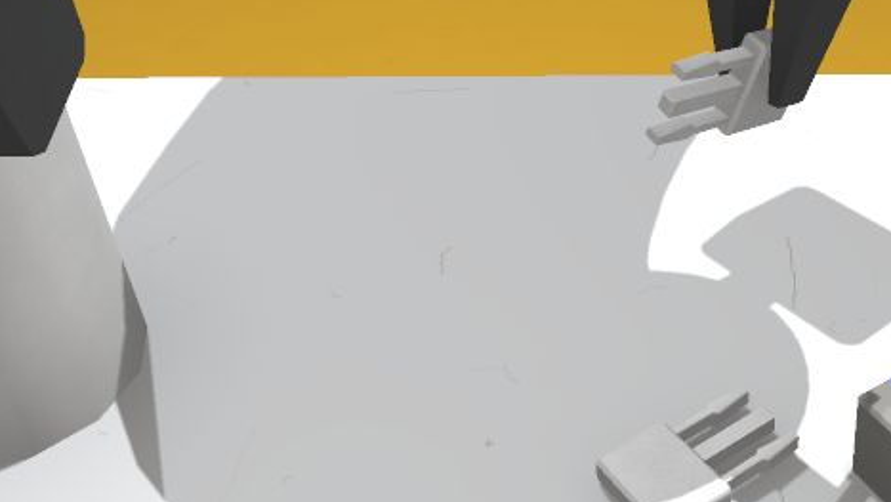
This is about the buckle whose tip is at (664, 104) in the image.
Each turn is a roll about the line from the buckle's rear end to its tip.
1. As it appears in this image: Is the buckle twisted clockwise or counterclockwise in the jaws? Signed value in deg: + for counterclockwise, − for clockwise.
-19

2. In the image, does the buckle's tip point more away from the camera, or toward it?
Toward

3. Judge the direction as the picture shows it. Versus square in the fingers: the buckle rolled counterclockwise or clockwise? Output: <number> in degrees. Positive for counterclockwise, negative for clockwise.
-19
